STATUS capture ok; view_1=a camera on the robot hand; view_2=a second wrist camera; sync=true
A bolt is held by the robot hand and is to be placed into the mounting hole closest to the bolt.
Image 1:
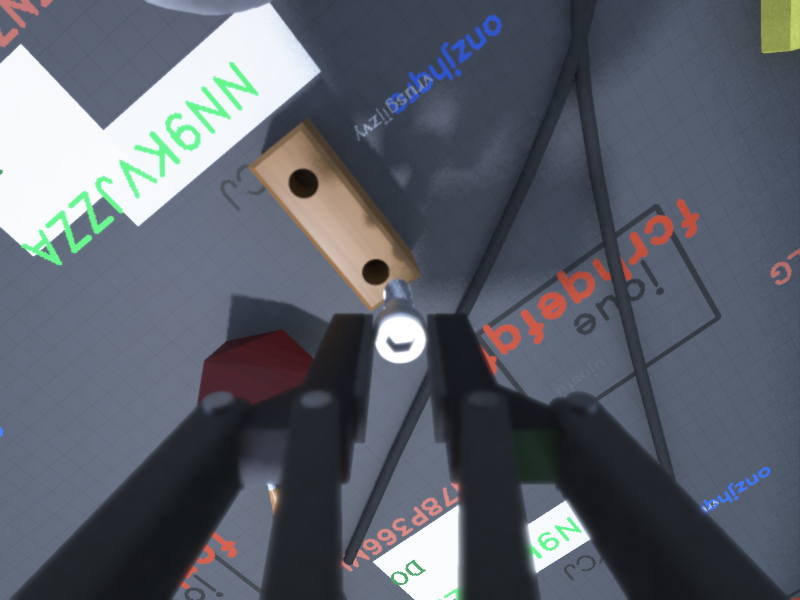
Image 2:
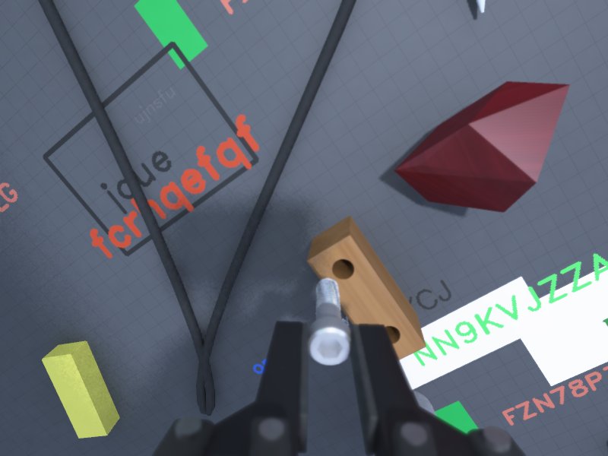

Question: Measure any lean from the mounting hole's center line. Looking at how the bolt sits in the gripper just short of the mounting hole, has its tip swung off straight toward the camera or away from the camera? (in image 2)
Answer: Its tip has swung 2° toward the camera.
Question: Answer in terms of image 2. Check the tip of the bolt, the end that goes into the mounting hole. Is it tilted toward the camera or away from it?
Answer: Toward the camera
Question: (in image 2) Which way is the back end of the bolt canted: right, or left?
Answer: It's canted right.
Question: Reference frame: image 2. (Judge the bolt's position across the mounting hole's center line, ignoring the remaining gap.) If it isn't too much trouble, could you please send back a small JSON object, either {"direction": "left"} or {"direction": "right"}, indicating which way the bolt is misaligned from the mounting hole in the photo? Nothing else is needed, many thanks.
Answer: {"direction": "left"}
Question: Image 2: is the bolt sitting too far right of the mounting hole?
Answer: no
